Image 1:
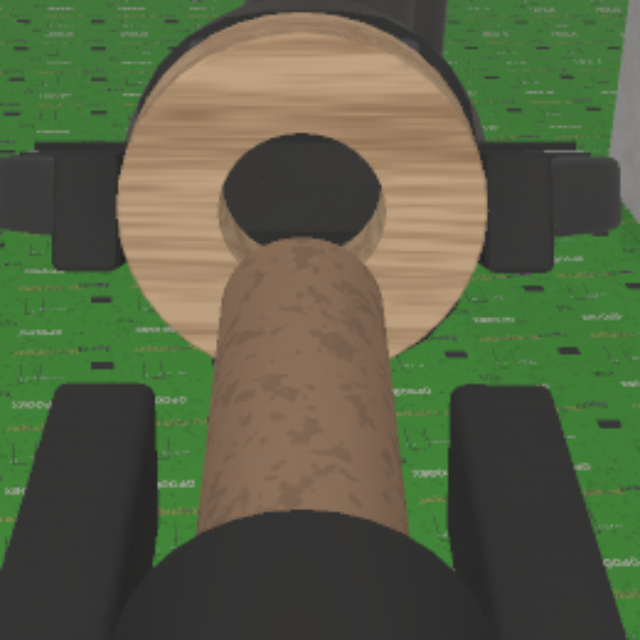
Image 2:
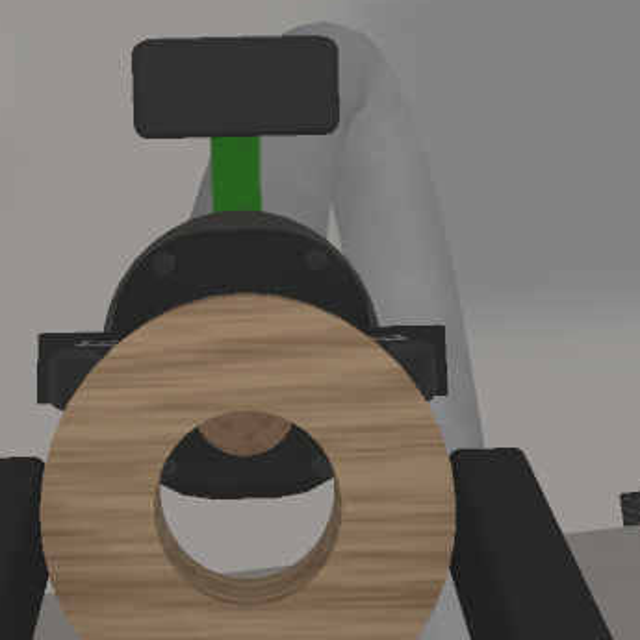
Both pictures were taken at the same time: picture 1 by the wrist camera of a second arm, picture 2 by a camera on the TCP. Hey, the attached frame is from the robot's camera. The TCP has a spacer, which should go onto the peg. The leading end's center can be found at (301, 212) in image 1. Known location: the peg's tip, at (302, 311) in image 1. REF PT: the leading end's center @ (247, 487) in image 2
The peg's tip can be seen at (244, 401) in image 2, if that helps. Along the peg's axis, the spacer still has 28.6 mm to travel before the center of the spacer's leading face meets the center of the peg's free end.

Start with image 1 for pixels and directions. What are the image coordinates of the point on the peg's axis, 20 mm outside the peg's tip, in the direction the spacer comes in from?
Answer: (301, 205)
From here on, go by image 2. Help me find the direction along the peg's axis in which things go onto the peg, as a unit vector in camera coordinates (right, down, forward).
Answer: [0.00, 0.15, 0.99]
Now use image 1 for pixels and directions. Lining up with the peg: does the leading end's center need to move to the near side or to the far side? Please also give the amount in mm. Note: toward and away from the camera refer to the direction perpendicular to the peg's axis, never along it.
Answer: 4.9 mm to the near side
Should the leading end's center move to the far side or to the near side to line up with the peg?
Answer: Near side
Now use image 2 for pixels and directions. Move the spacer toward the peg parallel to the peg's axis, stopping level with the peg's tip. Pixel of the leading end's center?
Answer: (245, 441)
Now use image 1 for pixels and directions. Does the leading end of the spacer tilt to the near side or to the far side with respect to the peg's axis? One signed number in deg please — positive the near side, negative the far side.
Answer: 1.5
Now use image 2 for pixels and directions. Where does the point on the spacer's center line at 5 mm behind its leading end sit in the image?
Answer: (247, 499)
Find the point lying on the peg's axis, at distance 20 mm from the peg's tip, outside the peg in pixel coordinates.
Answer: (245, 424)
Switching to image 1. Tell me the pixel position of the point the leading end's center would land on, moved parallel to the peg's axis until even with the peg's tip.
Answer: (302, 364)
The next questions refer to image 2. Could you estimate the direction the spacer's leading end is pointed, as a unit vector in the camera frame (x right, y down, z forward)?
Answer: [0.00, 0.13, 0.99]
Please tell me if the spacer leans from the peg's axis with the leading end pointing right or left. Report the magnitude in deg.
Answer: 0.1° left
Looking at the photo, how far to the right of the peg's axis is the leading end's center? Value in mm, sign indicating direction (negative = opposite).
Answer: 0.1
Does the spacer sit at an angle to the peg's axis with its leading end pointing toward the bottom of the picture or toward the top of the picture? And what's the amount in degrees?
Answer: 1.5° up
